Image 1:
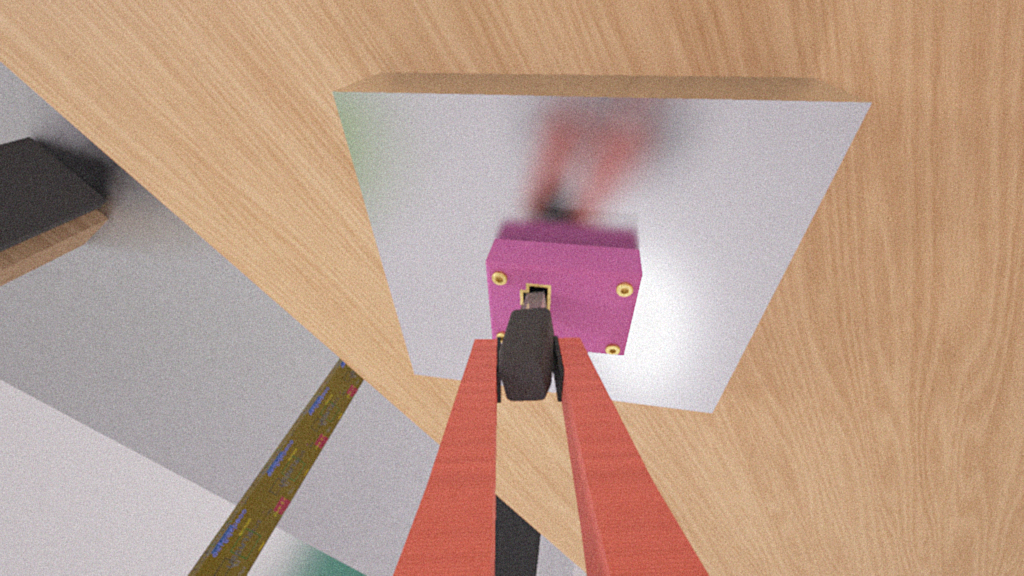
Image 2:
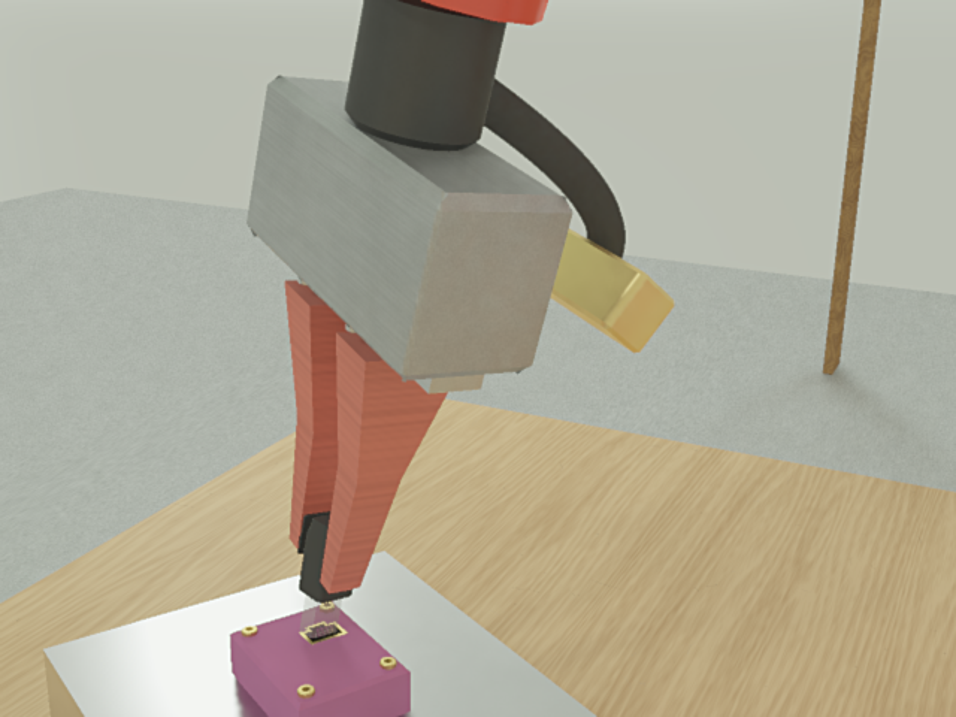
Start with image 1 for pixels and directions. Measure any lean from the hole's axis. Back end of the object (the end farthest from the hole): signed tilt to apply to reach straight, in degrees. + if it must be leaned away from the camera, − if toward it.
11°
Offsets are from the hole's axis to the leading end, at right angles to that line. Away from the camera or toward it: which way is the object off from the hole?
away
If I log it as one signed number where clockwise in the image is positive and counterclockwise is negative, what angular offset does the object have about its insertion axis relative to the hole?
-11°
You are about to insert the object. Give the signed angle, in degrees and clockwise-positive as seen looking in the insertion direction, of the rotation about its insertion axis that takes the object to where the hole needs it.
+11°
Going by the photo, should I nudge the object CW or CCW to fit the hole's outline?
Nudge it 11° CW.
